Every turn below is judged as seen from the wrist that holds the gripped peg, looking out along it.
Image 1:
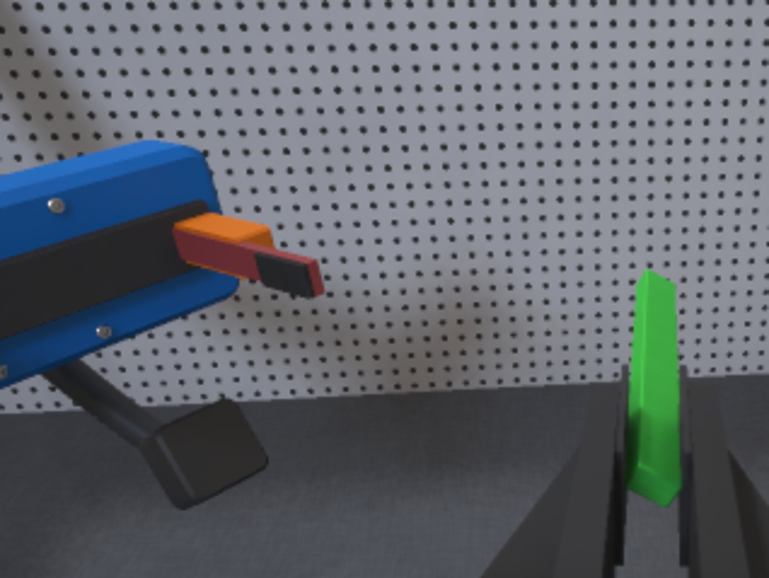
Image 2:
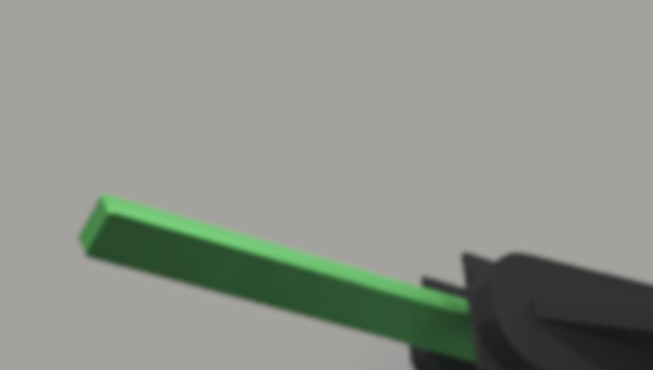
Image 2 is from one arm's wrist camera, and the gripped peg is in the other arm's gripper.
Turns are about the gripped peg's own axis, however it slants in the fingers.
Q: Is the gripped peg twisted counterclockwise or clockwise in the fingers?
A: clockwise
